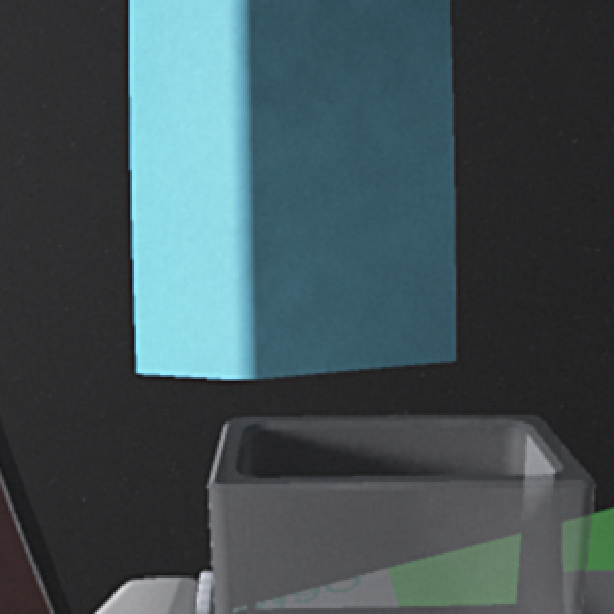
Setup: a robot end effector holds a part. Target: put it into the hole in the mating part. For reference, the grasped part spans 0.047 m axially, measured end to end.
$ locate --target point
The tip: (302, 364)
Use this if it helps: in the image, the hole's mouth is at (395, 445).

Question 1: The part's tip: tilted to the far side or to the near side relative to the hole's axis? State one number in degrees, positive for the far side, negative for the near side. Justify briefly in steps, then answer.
If it were straight, the part would be seen about 78° from end-on
It's seen about 86° from end-on
Its back end leans 86 - 78 = 8° to the far side, so its tip points to the near side
So: -8

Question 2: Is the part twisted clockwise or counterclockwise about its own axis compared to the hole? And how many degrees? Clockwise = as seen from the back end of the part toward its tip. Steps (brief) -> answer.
Across its tip, its midline runs from (183, 375) to (400, 356)
Matched to the hole, that would run from (153, 368) to (451, 363)
So it's rolled about 44° counterclockwise
So: 44° counterclockwise

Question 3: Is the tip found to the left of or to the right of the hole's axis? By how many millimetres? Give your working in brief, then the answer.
Tip at (302, 364), hole at (395, 445)
Gap along the axis ≈ 6.2 mm
Pushed straight in, it lands at (303, 445)
Its miss has a component of 91.2 px left
Scale that way ≈ 13.29 px/mm
Offset = 91.2 / 13.29 = 6.9 mm
So: 6.9 mm left
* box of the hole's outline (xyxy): [240, 421, 561, 476]
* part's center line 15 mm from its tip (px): (298, 161)
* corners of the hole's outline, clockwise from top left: (249, 423), (522, 421), (561, 472), (240, 476)
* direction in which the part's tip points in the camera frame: [0.02, 0.97, 0.23]
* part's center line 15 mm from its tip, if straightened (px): (299, 160)
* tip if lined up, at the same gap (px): (396, 364)
